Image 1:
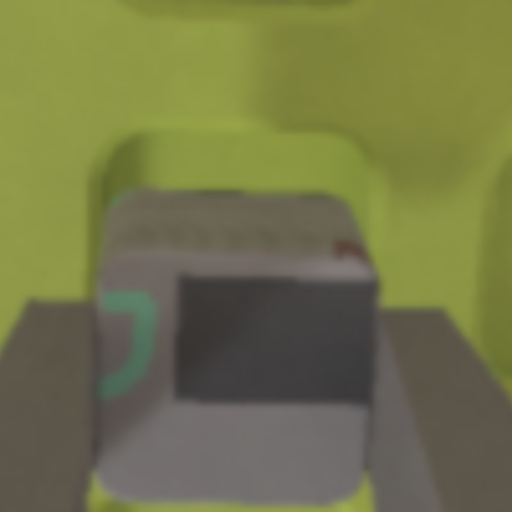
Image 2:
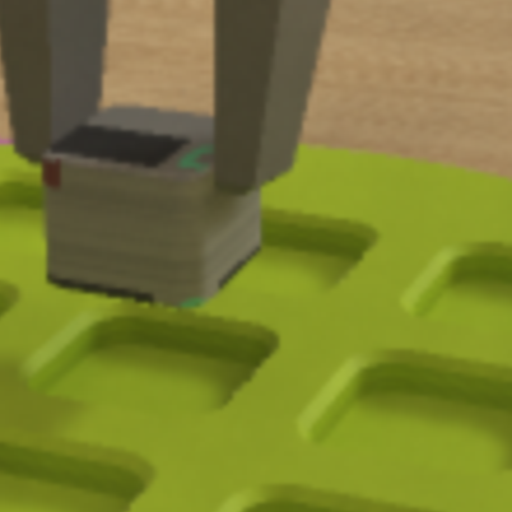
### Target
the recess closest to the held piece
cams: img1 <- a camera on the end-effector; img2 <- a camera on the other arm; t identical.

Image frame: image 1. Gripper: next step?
It's lined up and straight, so push it straight in.
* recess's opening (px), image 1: (235,264)
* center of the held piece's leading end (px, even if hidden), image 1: (227,306)
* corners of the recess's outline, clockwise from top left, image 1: (103,130), (377,137), (359,388), (97,382)
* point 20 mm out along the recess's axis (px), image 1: (243,328)
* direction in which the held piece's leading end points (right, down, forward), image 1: [0.01, -0.12, 0.99]
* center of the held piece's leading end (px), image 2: (155,266)
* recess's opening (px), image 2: (150,356)
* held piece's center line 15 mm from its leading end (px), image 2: (152,172)
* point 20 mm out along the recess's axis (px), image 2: (147,235)
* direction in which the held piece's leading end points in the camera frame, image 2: [0.00, 0.94, 0.35]
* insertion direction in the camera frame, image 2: [0.00, 0.94, 0.35]
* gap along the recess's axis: 15.4 mm
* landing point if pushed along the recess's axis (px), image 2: (157,360)
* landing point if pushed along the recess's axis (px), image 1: (222,258)
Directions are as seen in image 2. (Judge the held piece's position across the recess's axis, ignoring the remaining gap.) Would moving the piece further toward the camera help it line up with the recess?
No
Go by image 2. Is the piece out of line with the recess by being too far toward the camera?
Yes
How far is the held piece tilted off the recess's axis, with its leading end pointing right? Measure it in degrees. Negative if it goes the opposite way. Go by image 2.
-0.1
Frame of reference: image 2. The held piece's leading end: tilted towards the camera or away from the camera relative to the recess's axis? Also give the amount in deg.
0.0°
